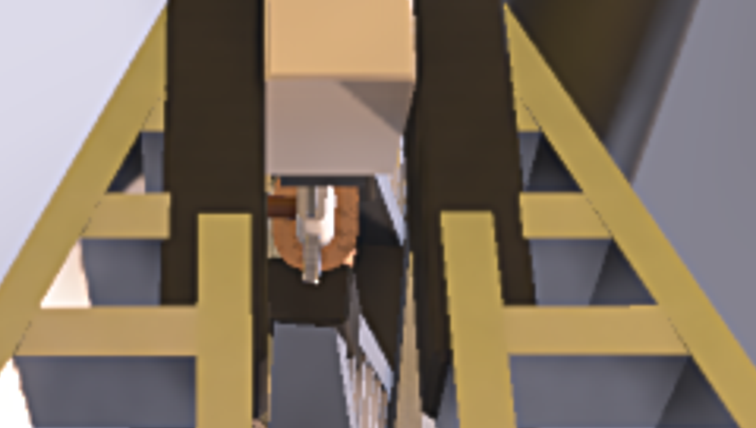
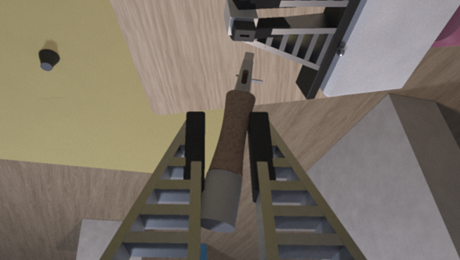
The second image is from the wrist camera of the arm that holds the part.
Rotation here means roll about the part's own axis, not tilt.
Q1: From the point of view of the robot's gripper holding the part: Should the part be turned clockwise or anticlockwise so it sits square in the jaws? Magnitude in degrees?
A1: 3° anticlockwise

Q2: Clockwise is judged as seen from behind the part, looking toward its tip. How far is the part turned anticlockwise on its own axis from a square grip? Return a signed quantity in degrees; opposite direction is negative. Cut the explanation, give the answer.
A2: -3
